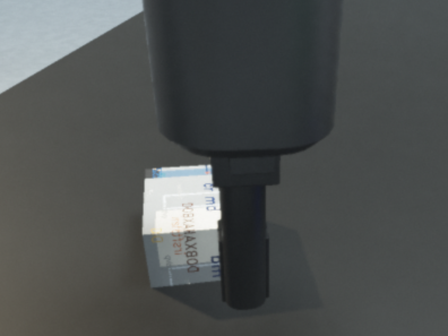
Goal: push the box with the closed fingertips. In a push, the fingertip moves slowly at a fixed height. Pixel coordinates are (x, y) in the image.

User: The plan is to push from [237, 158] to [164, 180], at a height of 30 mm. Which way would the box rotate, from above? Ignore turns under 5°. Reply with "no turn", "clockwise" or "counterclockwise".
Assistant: counterclockwise

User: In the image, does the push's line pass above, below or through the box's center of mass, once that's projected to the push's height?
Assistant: Above it

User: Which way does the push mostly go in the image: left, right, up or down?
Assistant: left
